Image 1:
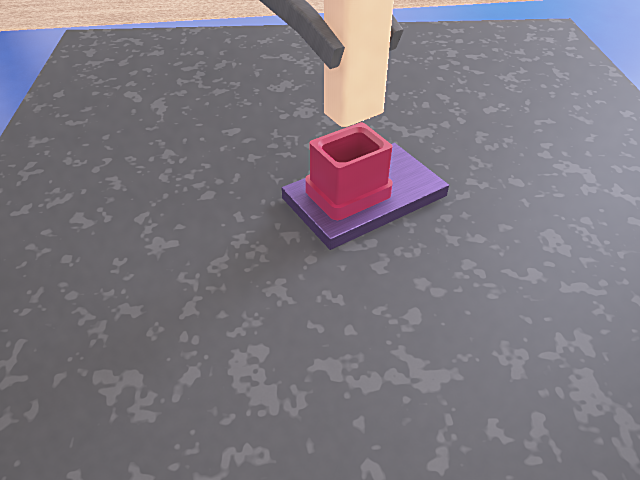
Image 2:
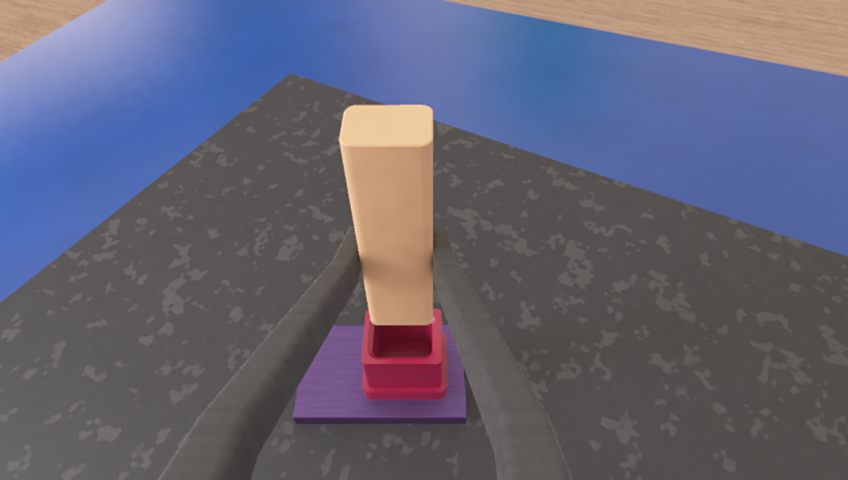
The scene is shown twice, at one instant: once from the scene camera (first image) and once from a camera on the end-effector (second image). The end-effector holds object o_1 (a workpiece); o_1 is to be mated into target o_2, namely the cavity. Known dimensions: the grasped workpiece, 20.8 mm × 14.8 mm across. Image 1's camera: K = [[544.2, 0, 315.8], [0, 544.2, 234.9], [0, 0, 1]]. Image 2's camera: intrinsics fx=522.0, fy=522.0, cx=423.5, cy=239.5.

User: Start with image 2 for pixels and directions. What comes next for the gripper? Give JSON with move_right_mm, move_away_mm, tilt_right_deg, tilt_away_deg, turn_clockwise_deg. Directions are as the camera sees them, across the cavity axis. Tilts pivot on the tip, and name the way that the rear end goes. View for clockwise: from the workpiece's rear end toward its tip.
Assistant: {"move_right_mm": -1.2, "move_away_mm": -1.6, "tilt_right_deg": -1, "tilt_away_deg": 0, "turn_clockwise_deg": 0}
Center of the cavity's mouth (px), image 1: (350, 144)
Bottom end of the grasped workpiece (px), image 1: (353, 111)
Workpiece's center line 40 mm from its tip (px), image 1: (358, 9)
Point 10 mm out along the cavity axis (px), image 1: (352, 123)
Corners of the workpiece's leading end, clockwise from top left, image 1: (321, 111), (363, 95), (386, 112), (342, 129)
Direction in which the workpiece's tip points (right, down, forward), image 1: [0.01, 0.71, 0.71]
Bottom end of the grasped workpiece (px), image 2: (402, 306)
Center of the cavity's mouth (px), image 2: (402, 335)
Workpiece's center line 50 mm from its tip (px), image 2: (393, 203)
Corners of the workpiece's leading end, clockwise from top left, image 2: (373, 288), (433, 288), (433, 325), (370, 325)
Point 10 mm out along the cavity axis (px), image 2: (400, 321)
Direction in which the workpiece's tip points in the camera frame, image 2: [0.01, 0.64, 0.77]
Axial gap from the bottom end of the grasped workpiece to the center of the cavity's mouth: 16.6 mm
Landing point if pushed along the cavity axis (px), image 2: (405, 331)
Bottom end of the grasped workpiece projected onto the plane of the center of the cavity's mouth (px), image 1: (351, 146)
